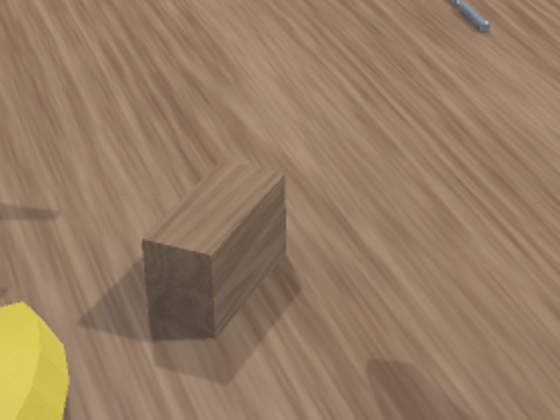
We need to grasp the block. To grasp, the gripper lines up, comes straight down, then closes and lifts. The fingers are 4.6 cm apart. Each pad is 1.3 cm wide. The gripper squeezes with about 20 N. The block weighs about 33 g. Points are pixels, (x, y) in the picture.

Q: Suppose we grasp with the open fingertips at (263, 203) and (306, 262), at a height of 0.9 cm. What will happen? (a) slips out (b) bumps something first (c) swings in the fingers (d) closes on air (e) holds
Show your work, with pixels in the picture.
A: Way in: clear.
The fingers overlap it by 2.5 cm from their tips.
They meet a corner or a slope.
That's too steep for friction to hold.
Answer: a
